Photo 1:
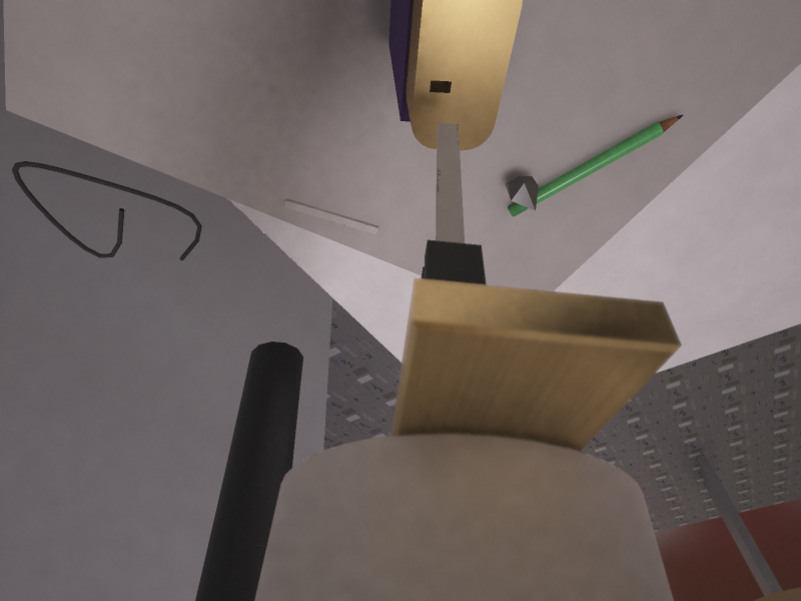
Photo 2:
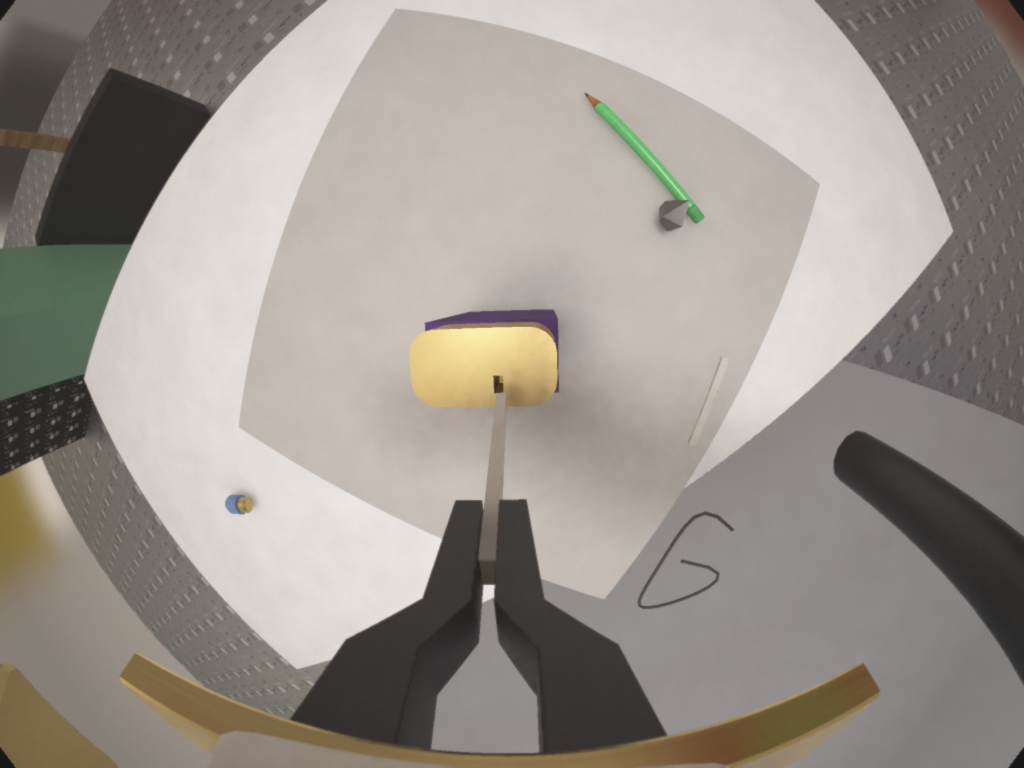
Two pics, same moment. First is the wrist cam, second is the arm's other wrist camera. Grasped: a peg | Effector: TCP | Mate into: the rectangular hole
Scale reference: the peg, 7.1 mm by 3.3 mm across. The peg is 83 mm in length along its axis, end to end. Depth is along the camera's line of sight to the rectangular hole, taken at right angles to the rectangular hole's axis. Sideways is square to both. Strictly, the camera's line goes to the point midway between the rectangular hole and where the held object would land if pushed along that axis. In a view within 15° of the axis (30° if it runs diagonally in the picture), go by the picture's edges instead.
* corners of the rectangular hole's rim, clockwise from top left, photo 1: [430, 80], [451, 81], [450, 93], [429, 92]
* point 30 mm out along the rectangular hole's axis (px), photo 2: [488, 403]
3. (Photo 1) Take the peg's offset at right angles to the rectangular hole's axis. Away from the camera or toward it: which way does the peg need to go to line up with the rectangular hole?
toward
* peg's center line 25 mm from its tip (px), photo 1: [448, 167]
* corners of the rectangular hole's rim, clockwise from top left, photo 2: [493, 375], [503, 375], [503, 393], [493, 393]
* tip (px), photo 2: [501, 401]
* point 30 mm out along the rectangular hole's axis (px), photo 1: [451, 119]
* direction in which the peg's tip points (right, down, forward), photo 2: [0.00, -0.34, 0.94]
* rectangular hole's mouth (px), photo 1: [440, 86]
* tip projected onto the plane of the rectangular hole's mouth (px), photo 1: [438, 98]
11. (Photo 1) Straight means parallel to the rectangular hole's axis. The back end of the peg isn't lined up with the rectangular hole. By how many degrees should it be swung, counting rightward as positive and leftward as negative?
+8.0°
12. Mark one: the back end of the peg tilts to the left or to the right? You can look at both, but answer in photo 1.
left
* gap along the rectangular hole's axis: 26.4 mm
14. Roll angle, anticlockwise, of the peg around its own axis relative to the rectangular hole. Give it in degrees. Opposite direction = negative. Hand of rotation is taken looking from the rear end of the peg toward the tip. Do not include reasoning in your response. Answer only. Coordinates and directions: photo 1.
0.0
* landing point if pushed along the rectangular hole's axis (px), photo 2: [508, 385]
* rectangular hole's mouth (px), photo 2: [498, 384]
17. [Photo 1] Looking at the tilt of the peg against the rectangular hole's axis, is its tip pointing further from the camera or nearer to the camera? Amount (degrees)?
1.2° nearer
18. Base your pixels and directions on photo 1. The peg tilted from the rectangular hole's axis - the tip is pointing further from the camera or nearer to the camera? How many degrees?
1.2° nearer
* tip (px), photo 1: [447, 127]
